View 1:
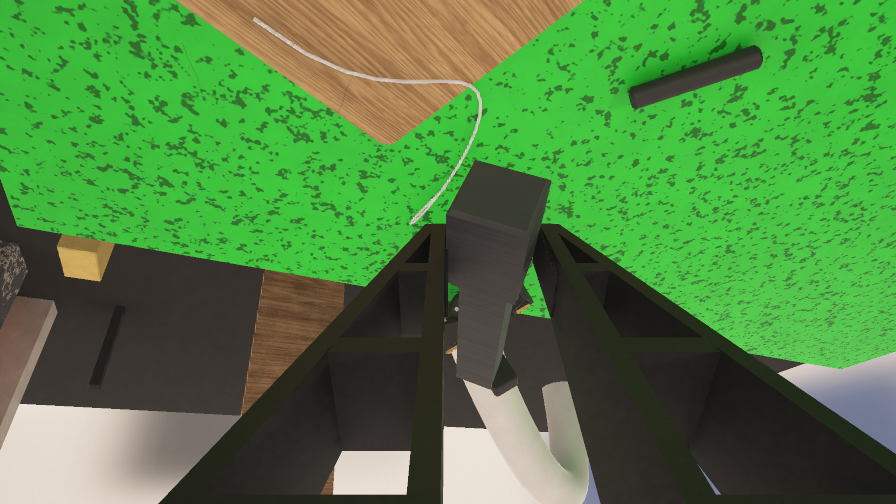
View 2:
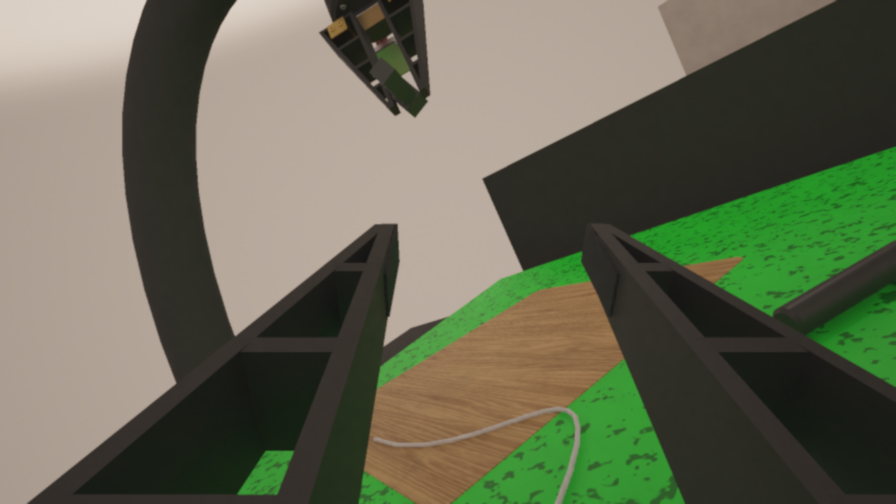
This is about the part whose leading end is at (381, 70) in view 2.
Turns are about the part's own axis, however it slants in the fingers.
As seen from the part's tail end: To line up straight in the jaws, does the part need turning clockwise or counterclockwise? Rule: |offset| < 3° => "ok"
counterclockwise

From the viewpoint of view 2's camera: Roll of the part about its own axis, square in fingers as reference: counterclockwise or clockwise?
counterclockwise

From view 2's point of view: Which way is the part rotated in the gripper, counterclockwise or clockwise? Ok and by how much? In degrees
counterclockwise, 22°

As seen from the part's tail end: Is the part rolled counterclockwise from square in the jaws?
no
